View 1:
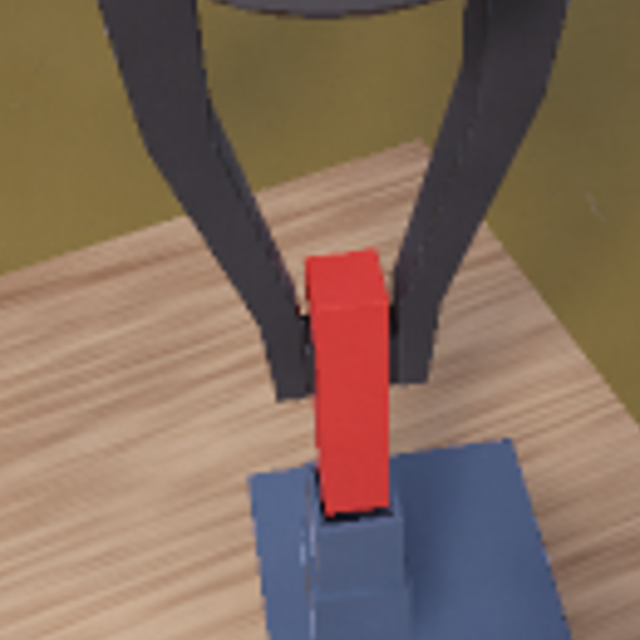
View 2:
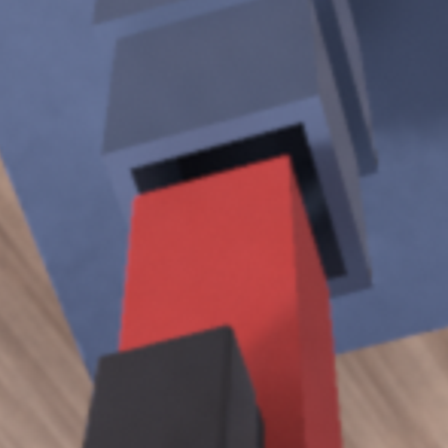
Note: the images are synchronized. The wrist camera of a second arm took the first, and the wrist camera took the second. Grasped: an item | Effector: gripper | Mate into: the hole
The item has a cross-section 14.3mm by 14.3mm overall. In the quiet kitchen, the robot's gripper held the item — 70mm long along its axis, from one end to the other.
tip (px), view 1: (352, 485)
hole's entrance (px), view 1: (352, 491)
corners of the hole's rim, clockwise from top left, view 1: (313, 467), (381, 458), (393, 515), (323, 525)
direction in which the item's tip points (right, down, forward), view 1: [0.05, 0.64, 0.76]
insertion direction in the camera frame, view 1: [0.05, 0.64, 0.76]
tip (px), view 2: (232, 243)
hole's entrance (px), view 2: (240, 222)
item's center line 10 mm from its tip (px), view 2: (233, 298)
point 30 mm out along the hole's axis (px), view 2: (243, 401)
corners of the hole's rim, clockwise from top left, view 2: (129, 168), (302, 121), (347, 274), (182, 317)
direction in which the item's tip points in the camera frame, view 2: [0.00, -0.58, 0.81]
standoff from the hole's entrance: 3.7 mm
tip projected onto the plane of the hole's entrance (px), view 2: (232, 223)
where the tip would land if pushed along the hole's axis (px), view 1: (352, 494)
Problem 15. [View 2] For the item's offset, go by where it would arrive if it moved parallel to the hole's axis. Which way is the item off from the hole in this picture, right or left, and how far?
Left, 0.7 mm
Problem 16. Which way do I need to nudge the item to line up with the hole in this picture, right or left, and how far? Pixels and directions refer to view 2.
Right, 0.7 mm
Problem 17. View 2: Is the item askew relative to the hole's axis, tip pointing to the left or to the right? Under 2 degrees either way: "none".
none
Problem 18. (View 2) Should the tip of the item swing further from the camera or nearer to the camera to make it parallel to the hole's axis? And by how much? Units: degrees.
0.0 degrees
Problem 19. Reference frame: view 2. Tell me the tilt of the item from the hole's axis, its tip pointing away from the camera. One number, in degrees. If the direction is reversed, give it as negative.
0.0
